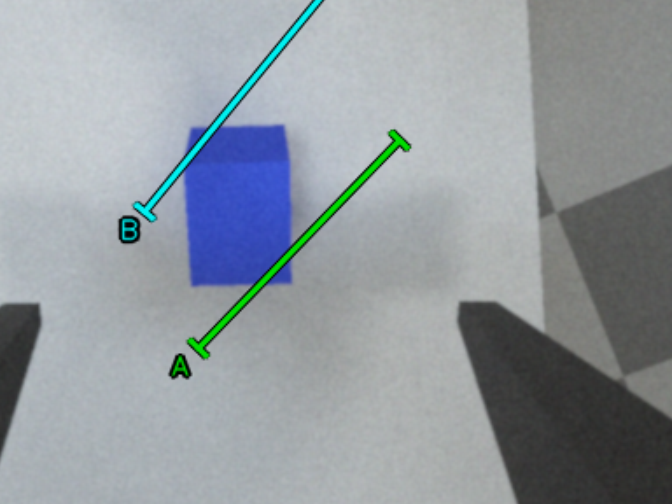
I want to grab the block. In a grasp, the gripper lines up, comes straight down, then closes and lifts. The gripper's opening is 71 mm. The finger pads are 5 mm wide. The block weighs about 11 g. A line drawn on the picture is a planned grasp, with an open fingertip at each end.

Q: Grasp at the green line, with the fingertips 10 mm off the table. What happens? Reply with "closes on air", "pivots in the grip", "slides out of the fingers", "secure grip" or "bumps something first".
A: slides out of the fingers
